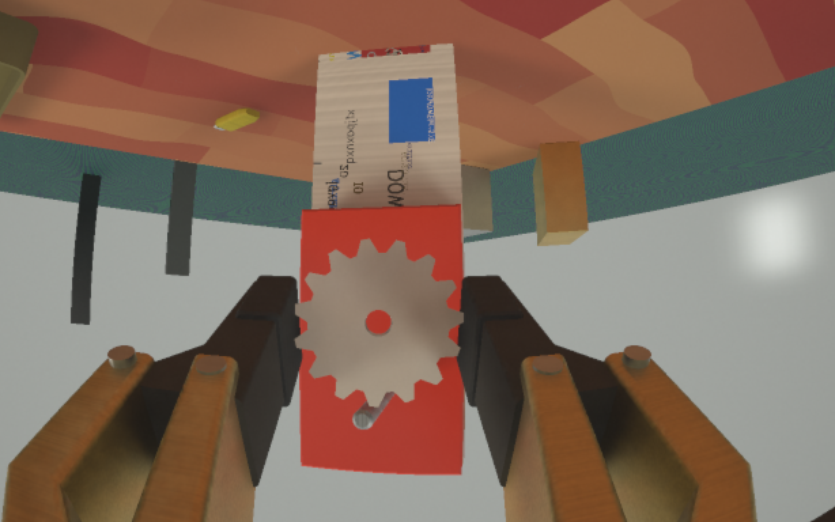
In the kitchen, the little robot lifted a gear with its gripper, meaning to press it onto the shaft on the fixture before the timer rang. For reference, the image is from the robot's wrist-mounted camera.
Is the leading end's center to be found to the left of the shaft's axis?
no
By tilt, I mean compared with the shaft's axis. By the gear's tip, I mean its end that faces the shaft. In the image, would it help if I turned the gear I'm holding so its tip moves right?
Yes
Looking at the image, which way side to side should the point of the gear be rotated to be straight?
Right
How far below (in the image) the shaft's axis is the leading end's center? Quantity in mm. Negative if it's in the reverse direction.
-25.8
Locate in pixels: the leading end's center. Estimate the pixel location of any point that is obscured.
[378, 321]
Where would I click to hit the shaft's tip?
[362, 420]
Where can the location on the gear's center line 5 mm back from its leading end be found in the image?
[378, 322]
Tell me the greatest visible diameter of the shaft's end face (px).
14 px
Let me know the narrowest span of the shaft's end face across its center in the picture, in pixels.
13 px
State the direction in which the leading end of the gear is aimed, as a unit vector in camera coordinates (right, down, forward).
[0.00, 0.25, 0.97]
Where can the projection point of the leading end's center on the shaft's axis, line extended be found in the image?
[354, 429]
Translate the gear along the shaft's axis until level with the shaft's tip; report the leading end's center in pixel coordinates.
[384, 319]
